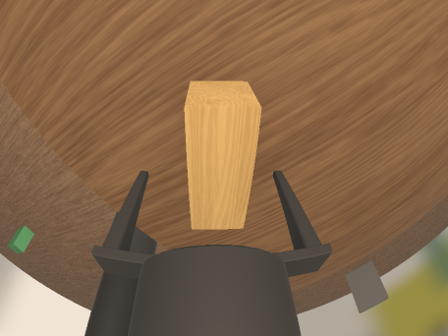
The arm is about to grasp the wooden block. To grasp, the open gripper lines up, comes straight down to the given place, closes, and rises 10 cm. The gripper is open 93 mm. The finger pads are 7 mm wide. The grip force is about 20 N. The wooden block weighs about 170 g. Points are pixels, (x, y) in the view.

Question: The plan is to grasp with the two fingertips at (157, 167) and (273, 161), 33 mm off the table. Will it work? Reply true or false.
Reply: true
